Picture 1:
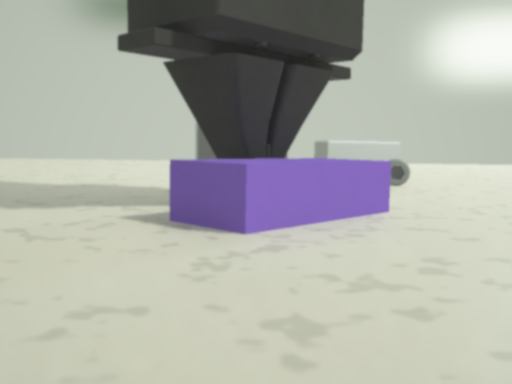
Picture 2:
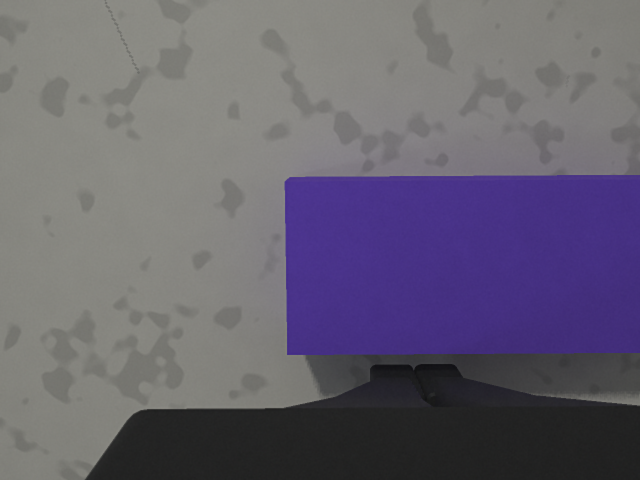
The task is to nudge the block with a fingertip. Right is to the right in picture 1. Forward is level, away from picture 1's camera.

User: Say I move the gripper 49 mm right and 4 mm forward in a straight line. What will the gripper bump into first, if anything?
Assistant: The block
